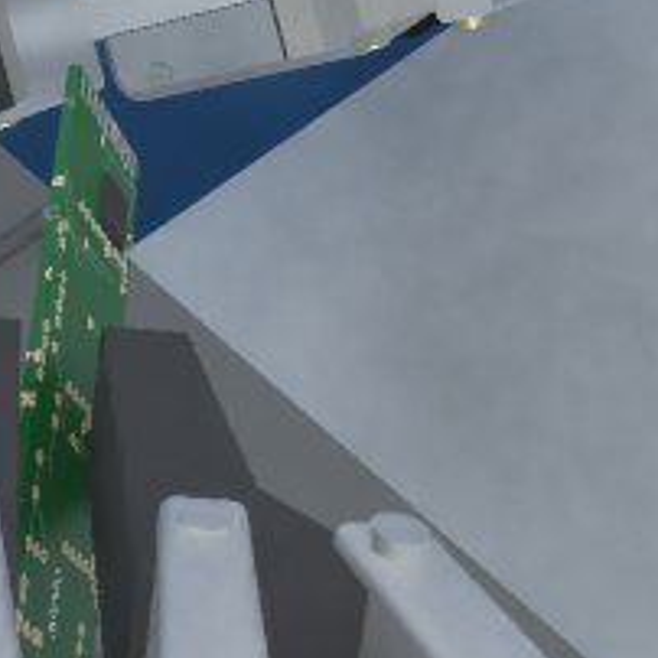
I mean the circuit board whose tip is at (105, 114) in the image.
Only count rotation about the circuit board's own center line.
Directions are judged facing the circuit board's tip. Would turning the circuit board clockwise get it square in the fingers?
no
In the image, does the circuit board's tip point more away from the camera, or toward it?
away
